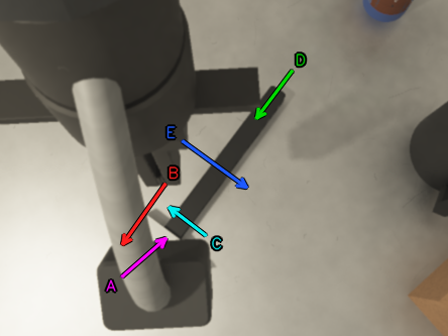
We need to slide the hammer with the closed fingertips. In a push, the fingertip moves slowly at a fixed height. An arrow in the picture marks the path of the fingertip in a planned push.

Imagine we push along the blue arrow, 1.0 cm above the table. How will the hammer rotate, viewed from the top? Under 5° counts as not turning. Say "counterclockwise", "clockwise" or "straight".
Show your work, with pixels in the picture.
The push goes from (182, 141) to (246, 187).
In the picture, it goes mostly right.
The center of mass is at (171, 229).
The push's line passes above the center of mass.
Pushing right, above the center of mass, turns it clockwise.
Answer: clockwise
